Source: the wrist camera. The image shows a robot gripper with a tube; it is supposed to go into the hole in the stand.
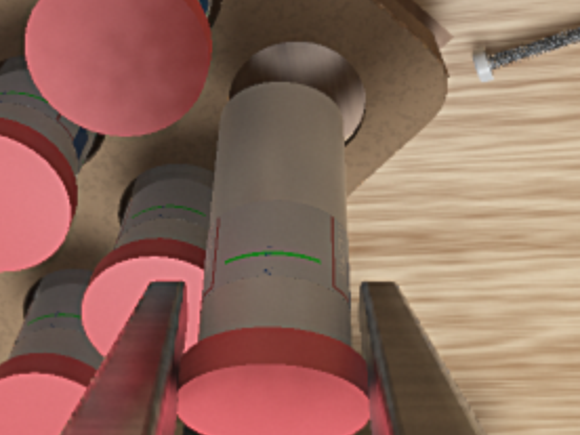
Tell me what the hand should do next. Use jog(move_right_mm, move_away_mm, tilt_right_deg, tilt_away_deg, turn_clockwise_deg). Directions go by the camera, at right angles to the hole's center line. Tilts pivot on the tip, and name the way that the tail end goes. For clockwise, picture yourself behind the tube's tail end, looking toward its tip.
jog(2.9, 0.1, 0, -19, 0)
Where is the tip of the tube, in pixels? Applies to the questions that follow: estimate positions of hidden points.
[281, 121]
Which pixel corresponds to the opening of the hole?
[296, 105]
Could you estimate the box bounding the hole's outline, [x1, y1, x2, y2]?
[228, 41, 365, 164]
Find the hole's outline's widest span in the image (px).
138 px
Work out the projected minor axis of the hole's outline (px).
122 px
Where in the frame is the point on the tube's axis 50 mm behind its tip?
[273, 371]
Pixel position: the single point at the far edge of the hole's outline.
[295, 164]
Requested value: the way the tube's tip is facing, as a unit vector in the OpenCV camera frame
[0.03, -0.71, 0.71]
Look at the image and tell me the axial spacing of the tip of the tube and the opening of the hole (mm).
7 mm
